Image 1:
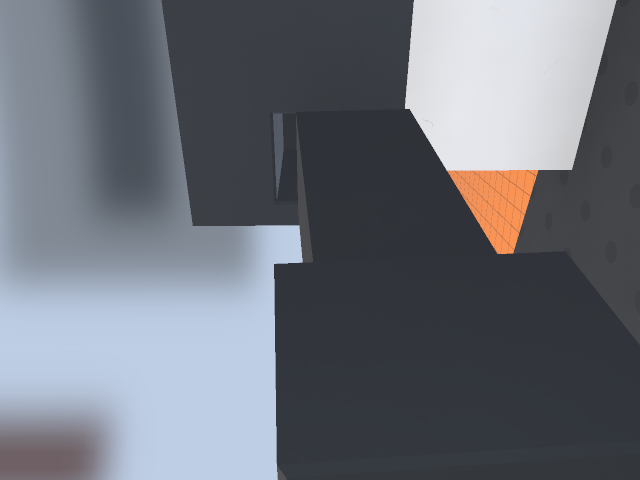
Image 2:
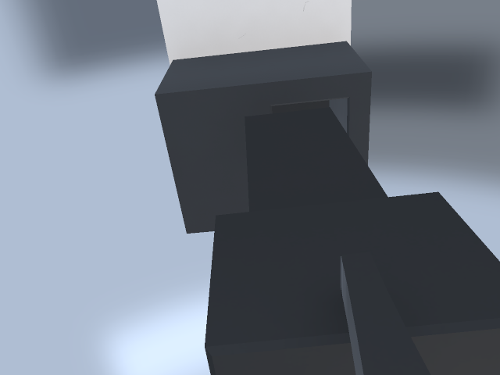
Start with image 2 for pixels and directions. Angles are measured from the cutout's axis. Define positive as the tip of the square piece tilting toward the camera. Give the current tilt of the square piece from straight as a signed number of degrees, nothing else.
-4
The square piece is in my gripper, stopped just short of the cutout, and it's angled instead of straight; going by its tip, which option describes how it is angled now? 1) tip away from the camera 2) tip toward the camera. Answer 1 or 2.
1
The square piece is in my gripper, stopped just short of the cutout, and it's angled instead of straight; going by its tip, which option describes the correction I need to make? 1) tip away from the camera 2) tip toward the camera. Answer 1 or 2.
2
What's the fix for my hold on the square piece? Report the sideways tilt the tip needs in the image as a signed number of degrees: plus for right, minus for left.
2°
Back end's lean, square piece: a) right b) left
a
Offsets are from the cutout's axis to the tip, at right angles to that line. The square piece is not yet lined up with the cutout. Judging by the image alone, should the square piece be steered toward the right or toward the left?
Toward the right
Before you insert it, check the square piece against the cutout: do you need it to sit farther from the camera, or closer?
Farther
